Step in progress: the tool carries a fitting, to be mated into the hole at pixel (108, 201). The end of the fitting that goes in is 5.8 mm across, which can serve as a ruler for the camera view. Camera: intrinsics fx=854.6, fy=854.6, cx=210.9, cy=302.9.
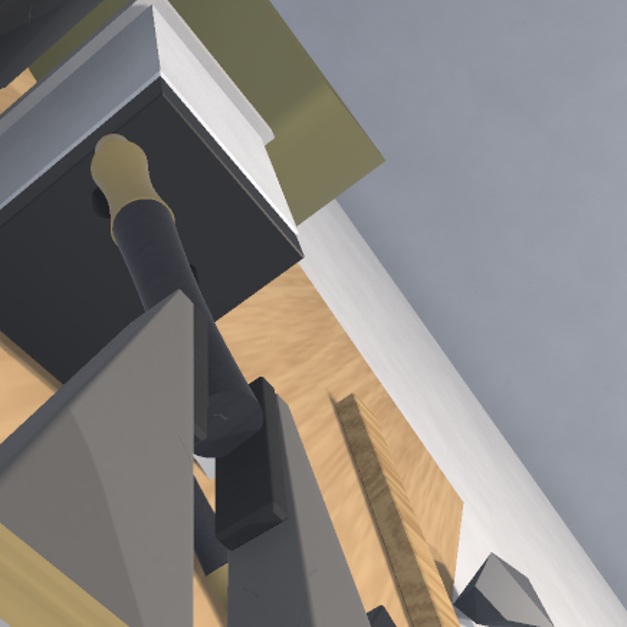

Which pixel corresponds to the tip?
(112, 150)
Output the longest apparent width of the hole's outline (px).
37 px
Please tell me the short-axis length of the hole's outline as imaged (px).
34 px
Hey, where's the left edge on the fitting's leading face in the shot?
(94, 150)
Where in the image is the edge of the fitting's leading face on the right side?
(130, 150)
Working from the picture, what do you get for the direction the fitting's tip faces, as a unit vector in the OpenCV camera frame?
[-0.25, -0.54, 0.81]
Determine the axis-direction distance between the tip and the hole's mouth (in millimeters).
9.8 mm
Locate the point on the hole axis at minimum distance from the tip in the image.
(107, 225)
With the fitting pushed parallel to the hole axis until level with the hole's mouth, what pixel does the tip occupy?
(113, 129)
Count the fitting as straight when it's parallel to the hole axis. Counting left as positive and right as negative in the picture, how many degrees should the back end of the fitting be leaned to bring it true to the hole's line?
10°
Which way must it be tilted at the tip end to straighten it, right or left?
right
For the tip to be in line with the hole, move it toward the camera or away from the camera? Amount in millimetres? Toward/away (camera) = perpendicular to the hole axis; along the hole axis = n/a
away, 13.4 mm
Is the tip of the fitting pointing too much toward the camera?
Yes
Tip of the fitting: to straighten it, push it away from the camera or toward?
Away
